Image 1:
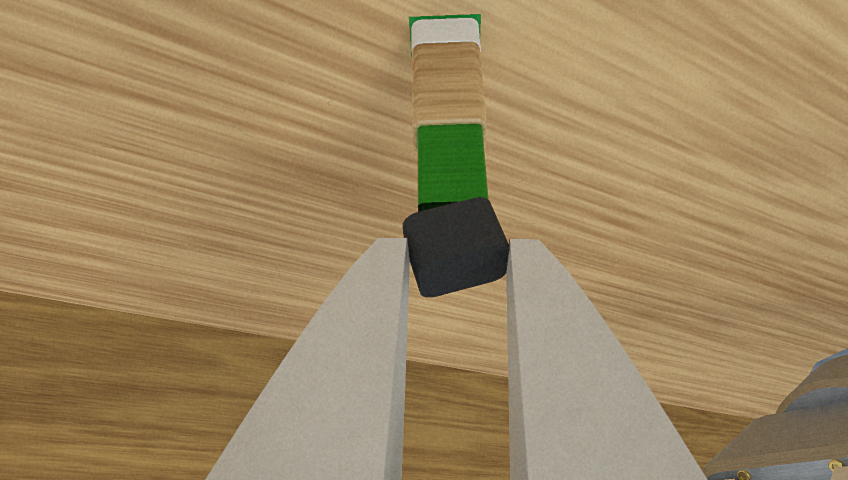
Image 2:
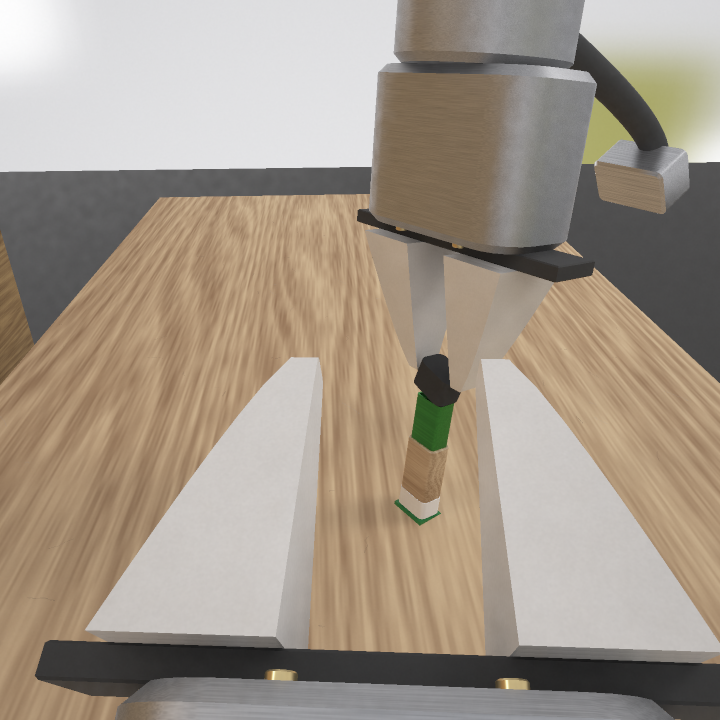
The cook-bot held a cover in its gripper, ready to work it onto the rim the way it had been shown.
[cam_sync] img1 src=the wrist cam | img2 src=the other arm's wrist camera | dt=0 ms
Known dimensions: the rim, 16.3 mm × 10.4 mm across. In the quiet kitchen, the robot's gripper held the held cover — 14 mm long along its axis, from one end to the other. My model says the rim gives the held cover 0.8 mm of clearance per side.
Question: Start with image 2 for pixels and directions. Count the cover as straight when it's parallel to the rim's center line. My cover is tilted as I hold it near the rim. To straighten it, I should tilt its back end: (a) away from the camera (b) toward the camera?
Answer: a
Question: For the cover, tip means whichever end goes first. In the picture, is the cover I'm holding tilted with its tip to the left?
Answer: Yes
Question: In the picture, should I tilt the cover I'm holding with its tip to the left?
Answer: No
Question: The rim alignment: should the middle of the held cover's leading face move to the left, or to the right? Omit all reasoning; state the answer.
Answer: right
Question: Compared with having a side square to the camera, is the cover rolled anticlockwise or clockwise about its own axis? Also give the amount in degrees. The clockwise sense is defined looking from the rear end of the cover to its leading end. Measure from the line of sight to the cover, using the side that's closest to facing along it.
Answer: clockwise, 35°
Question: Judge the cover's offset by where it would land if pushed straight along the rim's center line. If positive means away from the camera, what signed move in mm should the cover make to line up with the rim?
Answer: -1.5 mm
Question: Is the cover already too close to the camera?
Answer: No
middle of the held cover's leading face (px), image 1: [446, 223]
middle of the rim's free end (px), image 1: [453, 215]
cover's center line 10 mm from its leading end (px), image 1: [459, 258]
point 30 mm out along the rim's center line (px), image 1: [458, 331]
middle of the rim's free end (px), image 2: [435, 397]
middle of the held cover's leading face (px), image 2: [435, 390]
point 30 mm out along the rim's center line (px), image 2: [445, 339]
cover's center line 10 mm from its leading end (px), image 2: [442, 374]
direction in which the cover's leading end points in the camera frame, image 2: [-0.25, 0.77, 0.59]
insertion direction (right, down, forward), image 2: [-0.10, 0.90, 0.43]
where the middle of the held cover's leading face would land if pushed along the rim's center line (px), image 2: [434, 395]
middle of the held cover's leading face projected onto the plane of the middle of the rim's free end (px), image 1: [446, 214]
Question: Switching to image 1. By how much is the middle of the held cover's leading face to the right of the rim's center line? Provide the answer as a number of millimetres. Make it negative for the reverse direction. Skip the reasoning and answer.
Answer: -1.7
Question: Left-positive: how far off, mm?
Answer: 1.7 mm
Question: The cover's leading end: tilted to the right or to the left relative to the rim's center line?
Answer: left
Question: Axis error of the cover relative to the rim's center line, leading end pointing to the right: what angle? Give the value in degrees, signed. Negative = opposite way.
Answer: -15
